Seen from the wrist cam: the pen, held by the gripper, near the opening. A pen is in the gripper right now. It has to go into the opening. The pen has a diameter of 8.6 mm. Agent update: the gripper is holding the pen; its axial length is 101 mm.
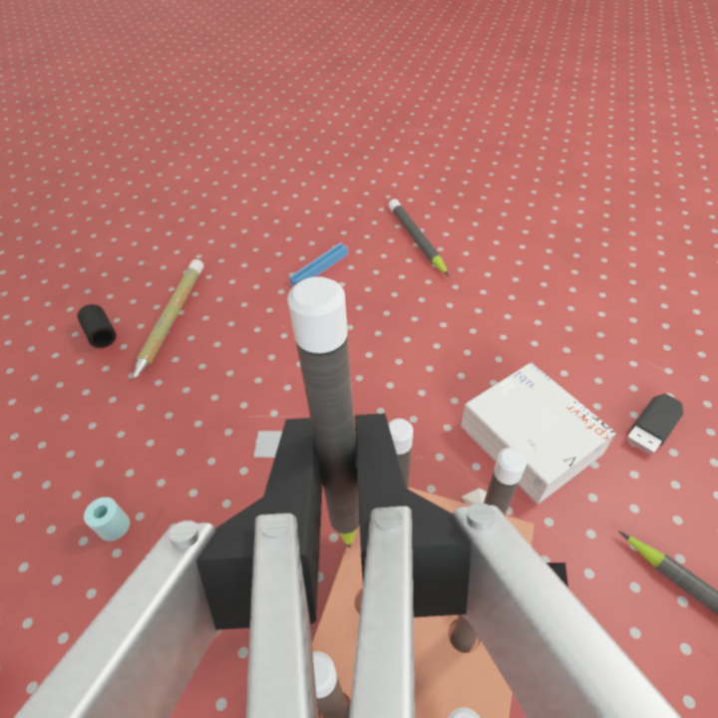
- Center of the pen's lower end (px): (349, 546)
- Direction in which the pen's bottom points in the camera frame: [0.04, 0.65, 0.76]
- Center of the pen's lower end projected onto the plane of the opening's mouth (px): (357, 603)
